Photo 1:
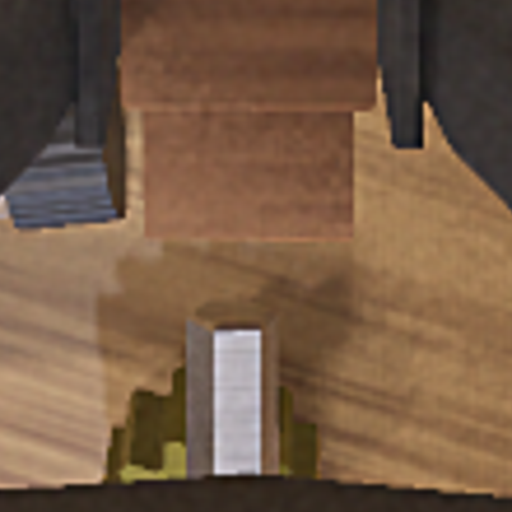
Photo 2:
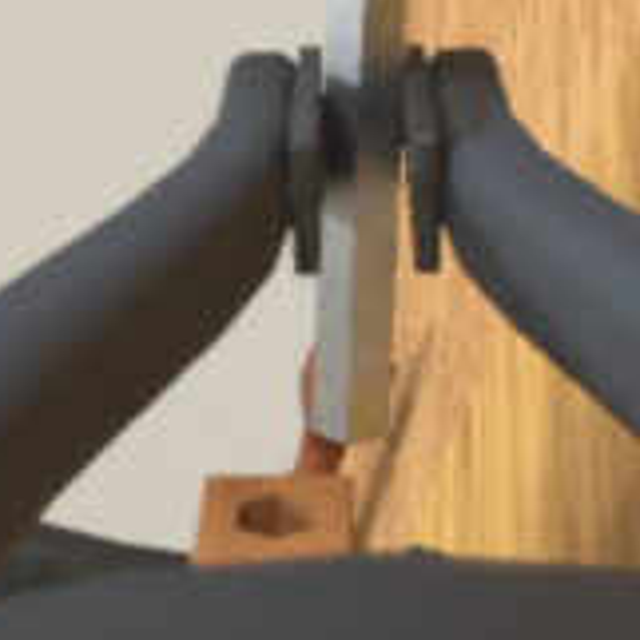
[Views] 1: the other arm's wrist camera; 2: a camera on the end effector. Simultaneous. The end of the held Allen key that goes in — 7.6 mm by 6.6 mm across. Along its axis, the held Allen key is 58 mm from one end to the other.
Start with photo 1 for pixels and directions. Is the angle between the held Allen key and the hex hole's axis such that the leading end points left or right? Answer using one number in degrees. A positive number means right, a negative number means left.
0.1
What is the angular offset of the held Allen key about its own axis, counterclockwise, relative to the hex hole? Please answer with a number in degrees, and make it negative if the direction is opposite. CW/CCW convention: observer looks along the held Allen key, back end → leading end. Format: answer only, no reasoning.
-8.1
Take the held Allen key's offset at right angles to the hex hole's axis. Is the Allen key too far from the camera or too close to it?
Too far from the camera, by 7.1 mm.
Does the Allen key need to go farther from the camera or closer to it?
Closer to the camera, by 7.1 mm.
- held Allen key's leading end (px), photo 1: [231, 311]
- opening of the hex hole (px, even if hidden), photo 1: [248, 216]
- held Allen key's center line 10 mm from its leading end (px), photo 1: [232, 428]
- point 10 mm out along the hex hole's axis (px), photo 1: [249, 342]
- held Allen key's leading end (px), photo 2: [350, 428]
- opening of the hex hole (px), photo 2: [275, 515]
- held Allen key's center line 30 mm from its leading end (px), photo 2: [363, 114]
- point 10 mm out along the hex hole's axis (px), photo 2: [273, 418]
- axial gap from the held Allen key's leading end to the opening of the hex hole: 9.8 mm
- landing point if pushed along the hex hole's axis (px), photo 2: [351, 524]
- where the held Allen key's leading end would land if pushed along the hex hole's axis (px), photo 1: [231, 194]
